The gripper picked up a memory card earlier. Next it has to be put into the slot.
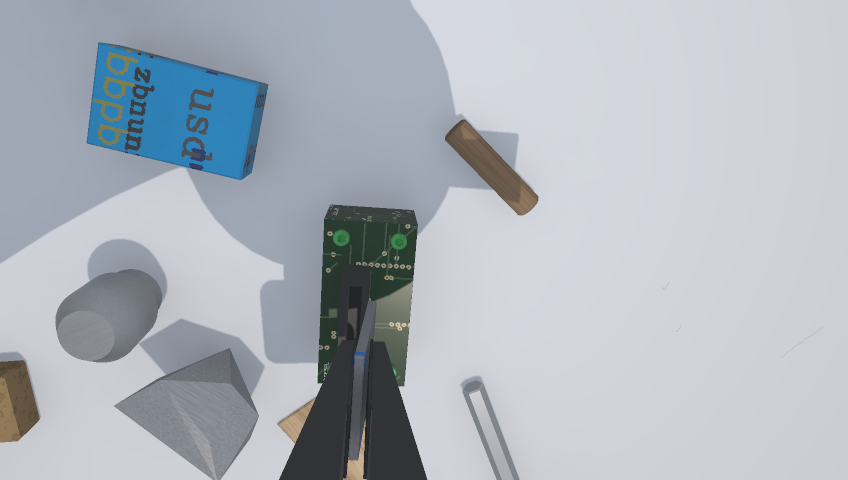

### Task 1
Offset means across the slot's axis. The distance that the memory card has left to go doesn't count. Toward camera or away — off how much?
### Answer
4.9 mm toward the camera.

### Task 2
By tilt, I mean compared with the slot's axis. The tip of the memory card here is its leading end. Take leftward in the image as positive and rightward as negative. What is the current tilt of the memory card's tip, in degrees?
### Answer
-4°

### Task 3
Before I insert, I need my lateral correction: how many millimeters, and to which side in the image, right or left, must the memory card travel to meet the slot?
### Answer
5.0 mm, left

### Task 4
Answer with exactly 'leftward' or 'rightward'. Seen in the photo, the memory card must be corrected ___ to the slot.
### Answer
leftward
